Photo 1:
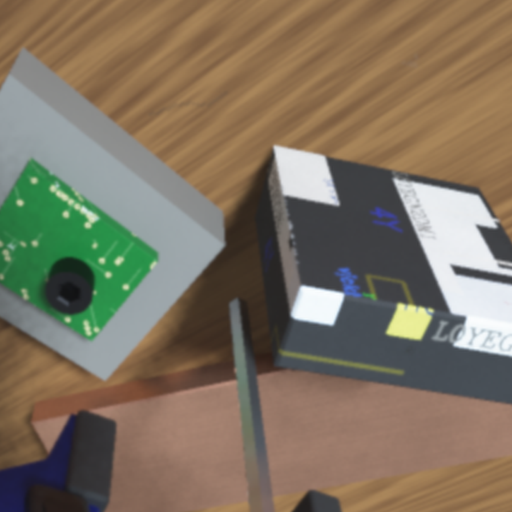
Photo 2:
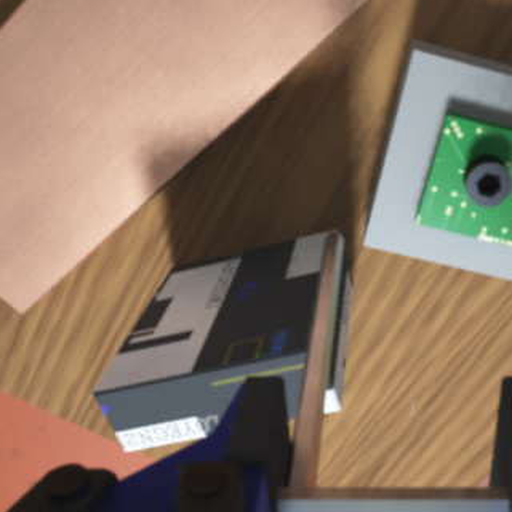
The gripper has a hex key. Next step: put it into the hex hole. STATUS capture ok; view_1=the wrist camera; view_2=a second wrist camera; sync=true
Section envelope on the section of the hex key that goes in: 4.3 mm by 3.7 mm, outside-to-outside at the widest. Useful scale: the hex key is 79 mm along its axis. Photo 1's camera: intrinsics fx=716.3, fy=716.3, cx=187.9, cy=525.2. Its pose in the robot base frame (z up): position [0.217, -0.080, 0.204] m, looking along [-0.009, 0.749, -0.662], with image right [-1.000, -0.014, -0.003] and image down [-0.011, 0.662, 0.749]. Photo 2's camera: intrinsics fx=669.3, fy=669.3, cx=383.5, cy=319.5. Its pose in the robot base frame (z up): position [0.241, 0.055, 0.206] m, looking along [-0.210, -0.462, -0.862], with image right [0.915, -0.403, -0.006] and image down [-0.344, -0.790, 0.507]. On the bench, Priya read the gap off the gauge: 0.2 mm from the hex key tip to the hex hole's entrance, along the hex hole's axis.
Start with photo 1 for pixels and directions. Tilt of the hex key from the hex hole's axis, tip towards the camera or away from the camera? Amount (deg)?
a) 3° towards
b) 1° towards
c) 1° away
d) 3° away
d
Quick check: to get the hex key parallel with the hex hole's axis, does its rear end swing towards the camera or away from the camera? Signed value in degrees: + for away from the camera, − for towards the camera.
3
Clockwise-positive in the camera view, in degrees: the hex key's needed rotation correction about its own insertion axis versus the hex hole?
14°
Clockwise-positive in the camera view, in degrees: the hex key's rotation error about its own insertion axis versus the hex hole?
-14°
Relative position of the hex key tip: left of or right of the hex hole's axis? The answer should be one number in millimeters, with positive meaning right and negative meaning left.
36
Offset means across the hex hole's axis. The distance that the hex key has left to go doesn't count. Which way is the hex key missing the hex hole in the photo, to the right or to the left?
It's missing it to the right.
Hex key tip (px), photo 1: (238, 306)
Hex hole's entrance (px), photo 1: (69, 293)
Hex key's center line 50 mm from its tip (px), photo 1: (255, 458)
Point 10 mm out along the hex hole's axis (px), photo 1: (63, 320)
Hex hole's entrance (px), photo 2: (489, 185)
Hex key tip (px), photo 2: (334, 239)
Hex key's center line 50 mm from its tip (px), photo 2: (315, 375)
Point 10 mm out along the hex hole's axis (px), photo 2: (495, 202)
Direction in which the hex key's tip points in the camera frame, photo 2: [0.00, -0.55, 0.84]
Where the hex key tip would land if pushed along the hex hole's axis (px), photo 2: (334, 238)
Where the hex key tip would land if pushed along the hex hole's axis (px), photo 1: (238, 305)
